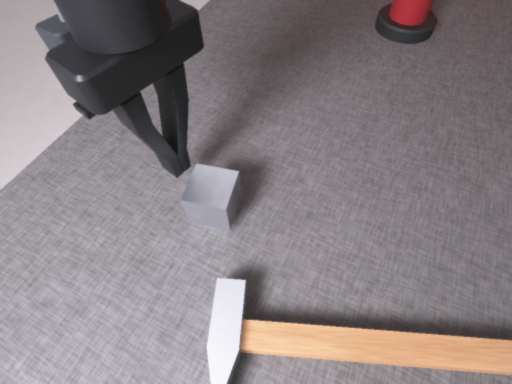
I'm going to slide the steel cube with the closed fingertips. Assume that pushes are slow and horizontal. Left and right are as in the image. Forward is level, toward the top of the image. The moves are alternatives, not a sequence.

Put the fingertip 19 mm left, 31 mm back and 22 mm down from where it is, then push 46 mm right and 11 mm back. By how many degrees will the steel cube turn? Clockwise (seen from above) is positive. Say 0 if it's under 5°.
-20

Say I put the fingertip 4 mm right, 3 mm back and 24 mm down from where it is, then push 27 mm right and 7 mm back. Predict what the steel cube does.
It slides, and turns clockwise by about 30° (seen from above).

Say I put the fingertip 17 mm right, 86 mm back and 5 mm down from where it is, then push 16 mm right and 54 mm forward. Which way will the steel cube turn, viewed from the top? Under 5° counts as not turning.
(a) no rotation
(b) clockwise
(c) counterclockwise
b
